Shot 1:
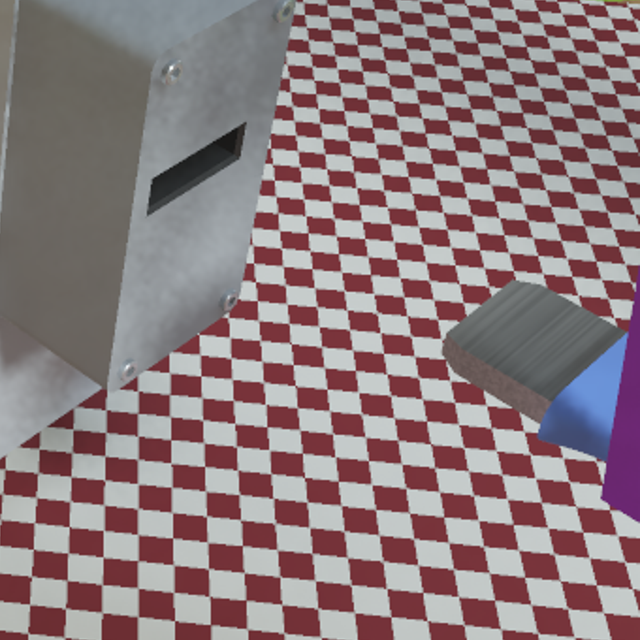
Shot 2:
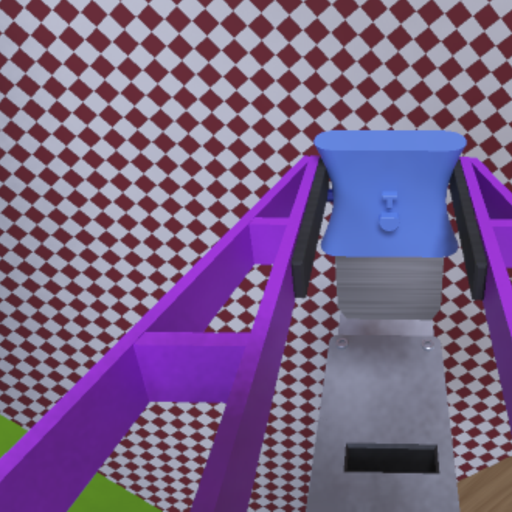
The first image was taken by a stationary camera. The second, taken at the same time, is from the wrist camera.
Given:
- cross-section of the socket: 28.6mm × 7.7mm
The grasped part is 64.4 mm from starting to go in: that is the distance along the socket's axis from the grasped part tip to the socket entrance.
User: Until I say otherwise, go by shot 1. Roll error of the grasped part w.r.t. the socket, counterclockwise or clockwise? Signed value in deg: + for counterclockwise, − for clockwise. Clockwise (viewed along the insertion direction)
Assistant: 0
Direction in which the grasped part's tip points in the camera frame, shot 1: [-0.68, -0.44, 0.58]
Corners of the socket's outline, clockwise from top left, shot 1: (154, 180), (243, 126), (237, 156), (149, 211)
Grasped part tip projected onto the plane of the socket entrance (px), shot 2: (388, 465)
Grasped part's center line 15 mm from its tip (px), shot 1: (550, 357)
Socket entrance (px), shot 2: (391, 457)
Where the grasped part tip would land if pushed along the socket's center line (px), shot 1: (202, 157)
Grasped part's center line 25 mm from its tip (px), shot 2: (389, 236)
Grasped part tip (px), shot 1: (477, 315)
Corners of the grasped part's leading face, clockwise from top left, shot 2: (348, 305), (429, 306), (431, 320), (346, 319)
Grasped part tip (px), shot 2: (389, 312)
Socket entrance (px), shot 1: (197, 168)
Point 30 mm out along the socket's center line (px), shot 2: (392, 394)
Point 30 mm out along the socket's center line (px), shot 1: (317, 238)
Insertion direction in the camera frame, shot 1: [-0.68, -0.44, 0.58]

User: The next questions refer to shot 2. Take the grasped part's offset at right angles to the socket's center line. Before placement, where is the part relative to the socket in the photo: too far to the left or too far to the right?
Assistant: It's too far to the left.

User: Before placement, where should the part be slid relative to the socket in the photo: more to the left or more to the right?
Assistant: It should be slid more to the right.
